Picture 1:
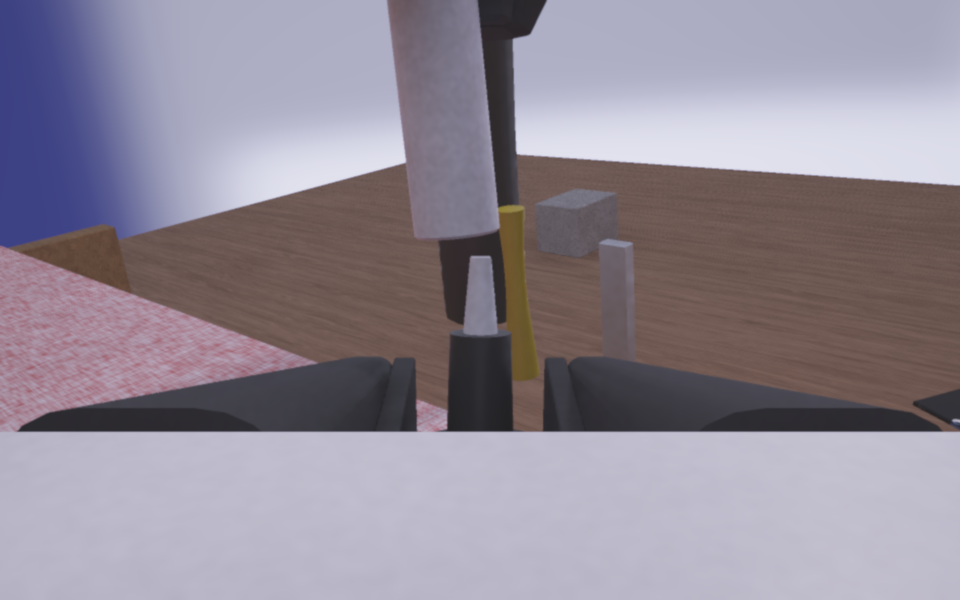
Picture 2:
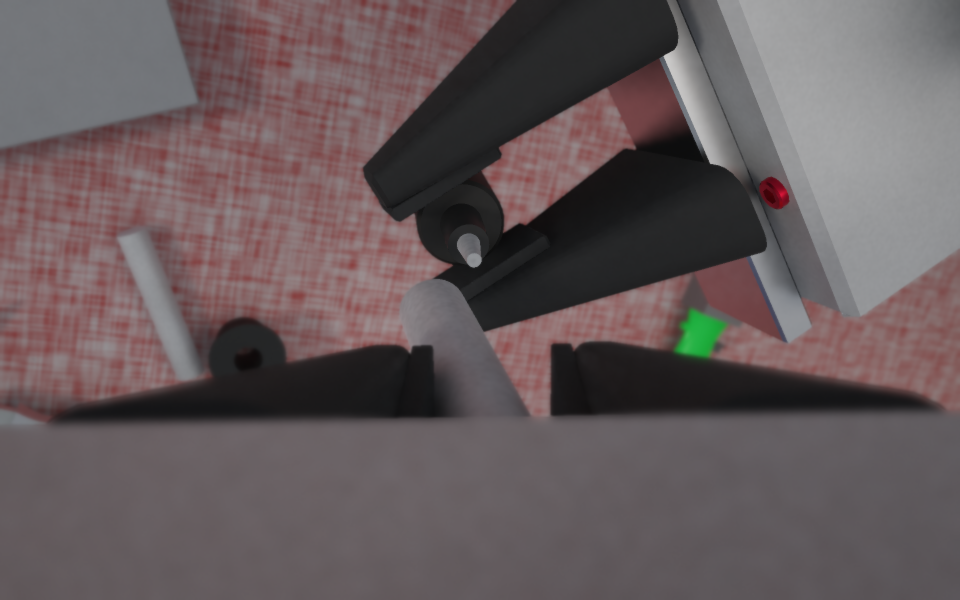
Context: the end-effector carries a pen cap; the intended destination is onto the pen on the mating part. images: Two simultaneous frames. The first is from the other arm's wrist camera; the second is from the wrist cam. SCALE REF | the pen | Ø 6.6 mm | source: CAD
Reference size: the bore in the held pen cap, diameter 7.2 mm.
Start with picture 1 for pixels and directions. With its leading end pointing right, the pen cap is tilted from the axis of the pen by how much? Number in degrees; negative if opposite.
6.1
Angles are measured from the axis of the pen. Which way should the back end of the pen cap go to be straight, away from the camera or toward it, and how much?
Away from the camera, 4.8 degrees.
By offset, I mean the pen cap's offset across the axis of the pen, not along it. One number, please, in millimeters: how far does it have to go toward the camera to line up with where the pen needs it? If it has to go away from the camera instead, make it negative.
+8 mm
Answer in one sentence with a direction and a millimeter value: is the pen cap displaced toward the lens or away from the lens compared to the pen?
It is displaced 8 mm away from the lens.
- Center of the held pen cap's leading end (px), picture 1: x=457, y=234
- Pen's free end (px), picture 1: x=480, y=256
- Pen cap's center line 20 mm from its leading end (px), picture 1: x=436, y=36
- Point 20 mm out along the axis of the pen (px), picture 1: x=481, y=41
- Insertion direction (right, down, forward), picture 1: [0.00, 0.99, 0.11]
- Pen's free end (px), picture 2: x=474, y=260
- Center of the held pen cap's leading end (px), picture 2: x=432, y=309
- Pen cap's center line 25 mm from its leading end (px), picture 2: x=475, y=403
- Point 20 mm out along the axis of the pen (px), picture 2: x=493, y=315
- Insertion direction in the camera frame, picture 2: [-0.12, -0.35, 0.93]
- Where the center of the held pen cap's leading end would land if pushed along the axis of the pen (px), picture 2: x=431, y=304
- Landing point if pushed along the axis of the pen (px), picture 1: x=457, y=252
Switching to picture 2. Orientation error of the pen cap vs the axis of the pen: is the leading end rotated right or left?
Left
